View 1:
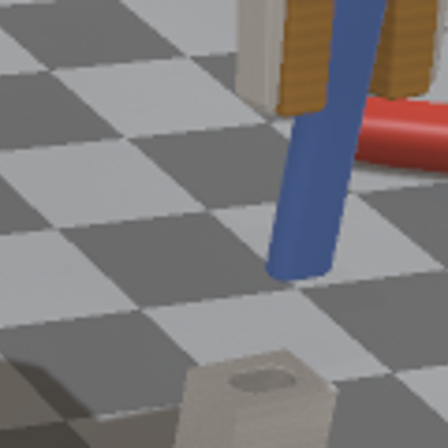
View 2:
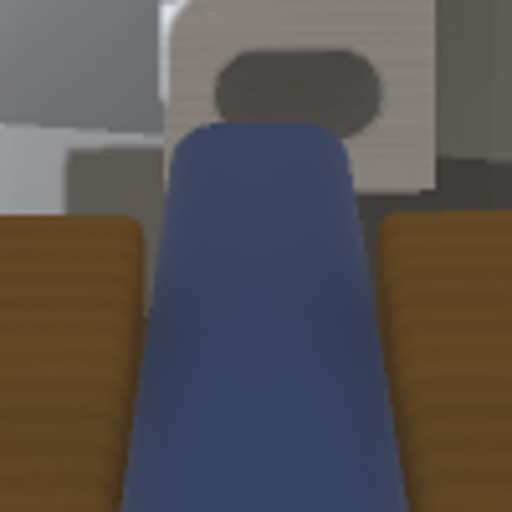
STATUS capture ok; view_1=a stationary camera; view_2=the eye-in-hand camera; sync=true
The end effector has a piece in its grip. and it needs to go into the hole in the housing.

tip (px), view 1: [297, 272]
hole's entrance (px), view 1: [263, 378]
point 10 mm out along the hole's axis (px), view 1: [276, 310]
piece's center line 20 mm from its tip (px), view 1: [326, 127]
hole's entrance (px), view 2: [298, 96]
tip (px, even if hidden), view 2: [260, 166]
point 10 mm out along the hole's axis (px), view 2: [301, 140]
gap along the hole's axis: 14.9 mm
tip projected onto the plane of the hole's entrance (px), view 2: [259, 98]
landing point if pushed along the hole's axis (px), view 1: [276, 375]

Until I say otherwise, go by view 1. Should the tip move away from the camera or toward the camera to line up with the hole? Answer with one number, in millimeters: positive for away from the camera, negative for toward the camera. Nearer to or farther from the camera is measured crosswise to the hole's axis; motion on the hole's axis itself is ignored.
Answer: -1.6

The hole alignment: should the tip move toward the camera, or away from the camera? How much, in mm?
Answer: 1.6 mm toward

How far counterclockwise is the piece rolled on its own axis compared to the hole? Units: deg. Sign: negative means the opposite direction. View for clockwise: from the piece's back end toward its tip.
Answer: 0

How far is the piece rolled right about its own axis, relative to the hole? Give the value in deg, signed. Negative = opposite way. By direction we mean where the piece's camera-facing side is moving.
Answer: 0

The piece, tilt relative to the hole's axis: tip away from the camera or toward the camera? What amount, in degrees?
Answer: 0°

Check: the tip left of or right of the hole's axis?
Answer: right

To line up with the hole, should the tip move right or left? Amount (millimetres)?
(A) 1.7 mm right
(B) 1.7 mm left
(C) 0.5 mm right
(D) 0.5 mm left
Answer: B

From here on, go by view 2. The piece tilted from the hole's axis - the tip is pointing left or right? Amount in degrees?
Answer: 0°
